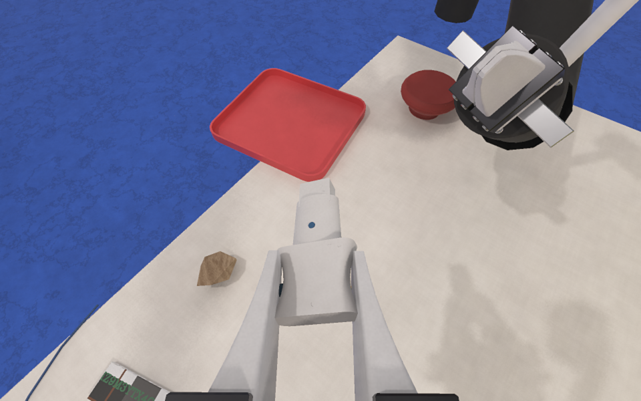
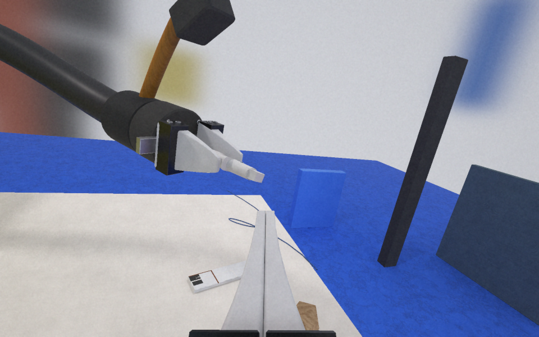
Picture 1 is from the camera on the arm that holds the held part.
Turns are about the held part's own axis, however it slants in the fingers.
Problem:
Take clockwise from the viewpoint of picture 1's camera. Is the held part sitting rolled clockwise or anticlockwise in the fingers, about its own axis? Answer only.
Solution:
Anticlockwise
